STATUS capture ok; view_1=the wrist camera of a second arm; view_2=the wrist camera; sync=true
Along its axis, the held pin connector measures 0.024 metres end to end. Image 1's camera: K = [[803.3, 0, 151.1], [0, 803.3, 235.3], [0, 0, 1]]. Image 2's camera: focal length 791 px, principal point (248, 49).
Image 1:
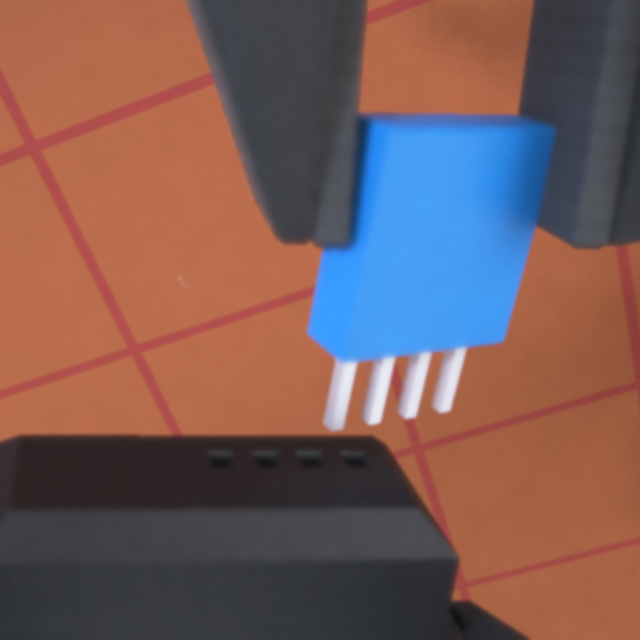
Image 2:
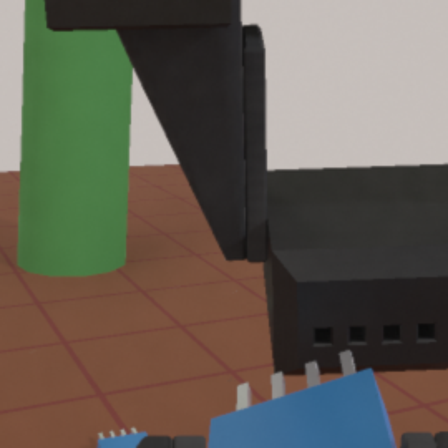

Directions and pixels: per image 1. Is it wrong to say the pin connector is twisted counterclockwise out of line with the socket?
No
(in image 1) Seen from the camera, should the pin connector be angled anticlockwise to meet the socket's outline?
No
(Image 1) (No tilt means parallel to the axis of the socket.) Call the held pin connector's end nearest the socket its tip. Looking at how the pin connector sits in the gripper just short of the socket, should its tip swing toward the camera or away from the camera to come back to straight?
Its tip should swing 2° toward the camera.
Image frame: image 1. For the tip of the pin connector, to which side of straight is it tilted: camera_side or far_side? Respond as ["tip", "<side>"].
["tip", "far_side"]
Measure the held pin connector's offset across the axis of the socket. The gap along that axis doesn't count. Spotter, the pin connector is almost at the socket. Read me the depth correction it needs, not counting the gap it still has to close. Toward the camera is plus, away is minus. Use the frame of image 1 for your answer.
+5 mm
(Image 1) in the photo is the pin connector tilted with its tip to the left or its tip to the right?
left
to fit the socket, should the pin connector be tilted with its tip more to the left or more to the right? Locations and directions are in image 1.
right
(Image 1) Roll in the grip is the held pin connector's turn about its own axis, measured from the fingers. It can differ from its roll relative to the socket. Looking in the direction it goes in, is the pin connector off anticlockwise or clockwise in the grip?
anticlockwise
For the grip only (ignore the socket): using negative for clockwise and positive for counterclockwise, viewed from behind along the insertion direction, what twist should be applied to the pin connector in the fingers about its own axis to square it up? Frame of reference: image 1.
-21°
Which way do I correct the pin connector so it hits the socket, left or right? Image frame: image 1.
left
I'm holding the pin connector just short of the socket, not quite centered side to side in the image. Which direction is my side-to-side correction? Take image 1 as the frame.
Leftward.
